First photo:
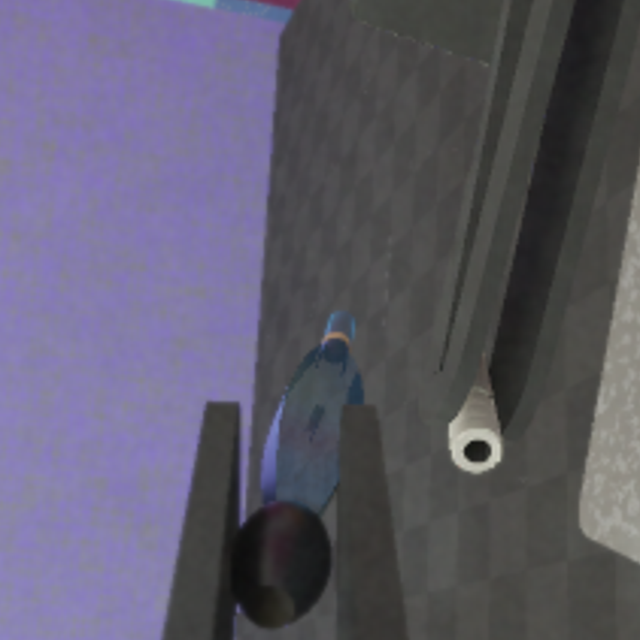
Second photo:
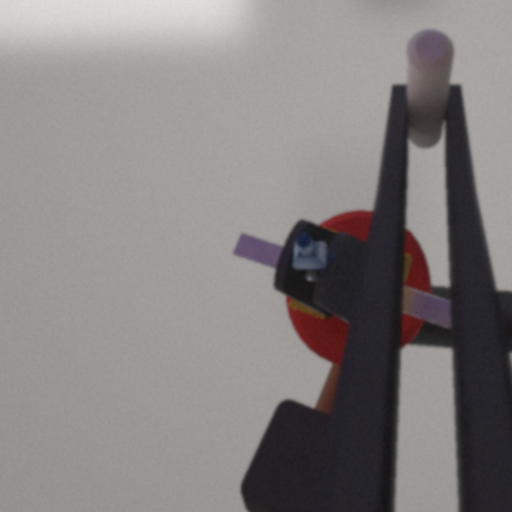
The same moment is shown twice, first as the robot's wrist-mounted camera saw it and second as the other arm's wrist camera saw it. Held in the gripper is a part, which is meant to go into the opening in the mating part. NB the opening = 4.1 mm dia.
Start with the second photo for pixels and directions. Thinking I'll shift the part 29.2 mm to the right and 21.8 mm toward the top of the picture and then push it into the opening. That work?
Not yet. Tilt the part's back end 5 deg to the right, pivoting on its tip. Then make that move, and guide it straight in.
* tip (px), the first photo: (342,322)
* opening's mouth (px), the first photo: (477,451)
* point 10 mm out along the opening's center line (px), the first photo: (483,486)
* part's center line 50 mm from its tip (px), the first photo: (289,525)
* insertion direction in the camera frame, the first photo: [0.05, -0.42, 0.90]
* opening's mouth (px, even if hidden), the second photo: (425,132)
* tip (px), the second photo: (303,240)
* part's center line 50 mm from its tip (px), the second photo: (314,263)
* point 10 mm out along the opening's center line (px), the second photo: (424,144)
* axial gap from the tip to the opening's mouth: 17.9 mm
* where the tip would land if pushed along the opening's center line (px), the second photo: (289,229)
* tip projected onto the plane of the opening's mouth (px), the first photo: (344,269)
